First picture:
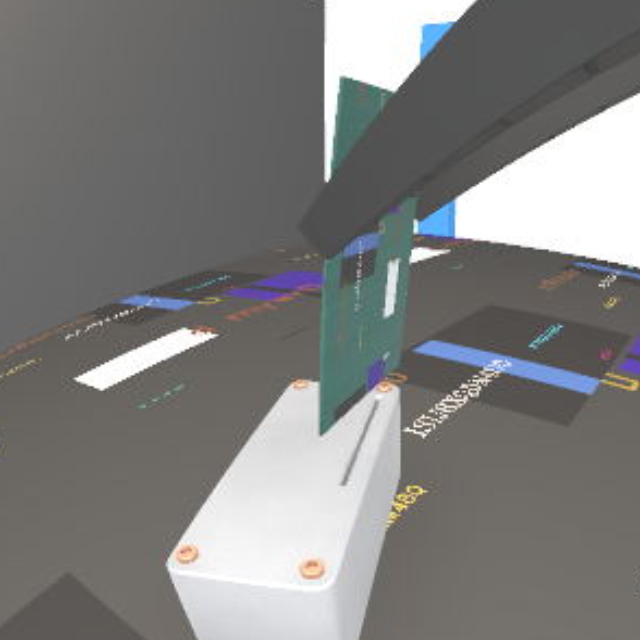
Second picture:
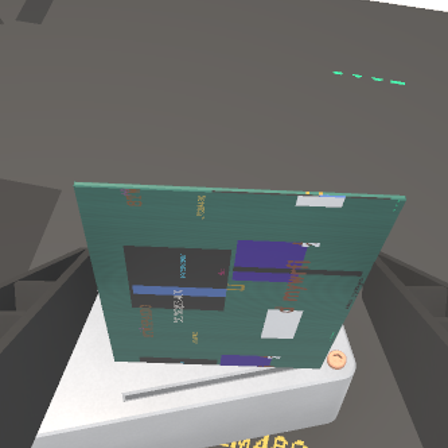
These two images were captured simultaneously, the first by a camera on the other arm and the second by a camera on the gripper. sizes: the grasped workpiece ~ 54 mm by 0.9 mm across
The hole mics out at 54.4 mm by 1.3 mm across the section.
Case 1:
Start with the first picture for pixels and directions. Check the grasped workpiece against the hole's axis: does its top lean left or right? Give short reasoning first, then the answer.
Leading end at (364, 395)
50 mm back along its center line: (377, 225)
If it were straight, that would be at (358, 225)
The difference has a component of 19.4 px right
At about 3.89 px/mm, that's 19.4 / 3.89 = 5.0 mm
Its top leans asin(5.0 / 50) = 6° that way, so its leading end points left
Answer: right

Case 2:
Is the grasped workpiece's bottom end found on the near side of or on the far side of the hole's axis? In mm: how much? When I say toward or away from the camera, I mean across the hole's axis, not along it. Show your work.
The first picture: leading end at (364, 395), hole at (362, 434)
The second picture: leading end at (217, 363), hole at (221, 379)
Let g be the gap along the axis, d the offset away from the first picture's camera, and s the offset to the right in the first picture
s ≈ 1.1 mm
In the first picture it looks 11.3 mm out along the axis: 0.87 g + 0.49 d = 11.3
In the second picture it looks -1.2 mm across the axis (right is positive): 0.89 d + 0.46 s = -1.2
Solving: g = 14.1 mm, d = -1.9 mm
Answer: 1.9 mm to the near side

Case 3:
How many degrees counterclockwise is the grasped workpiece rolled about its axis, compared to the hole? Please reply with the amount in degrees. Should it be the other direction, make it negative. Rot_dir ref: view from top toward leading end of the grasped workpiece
-13
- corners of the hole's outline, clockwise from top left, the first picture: (376, 397), (380, 397), (345, 482), (340, 482)
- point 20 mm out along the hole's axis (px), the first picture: (359, 375)
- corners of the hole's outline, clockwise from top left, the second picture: (128, 394), (311, 360), (312, 364), (129, 398)
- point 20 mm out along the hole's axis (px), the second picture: (222, 347)
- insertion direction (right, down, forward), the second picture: [-0.01, 0.55, 0.83]
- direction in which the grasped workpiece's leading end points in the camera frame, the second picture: [-0.04, 0.47, 0.88]
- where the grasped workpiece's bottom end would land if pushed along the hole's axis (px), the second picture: (217, 384)
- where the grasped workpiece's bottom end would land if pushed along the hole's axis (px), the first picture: (366, 436)

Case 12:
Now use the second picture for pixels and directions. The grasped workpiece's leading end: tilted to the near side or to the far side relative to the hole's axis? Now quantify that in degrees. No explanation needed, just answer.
5 deg to the far side

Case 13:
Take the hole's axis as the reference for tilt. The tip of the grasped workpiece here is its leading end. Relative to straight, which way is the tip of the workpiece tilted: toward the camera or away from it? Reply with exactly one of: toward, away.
away

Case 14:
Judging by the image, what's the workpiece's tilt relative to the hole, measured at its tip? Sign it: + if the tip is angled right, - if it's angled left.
-2°
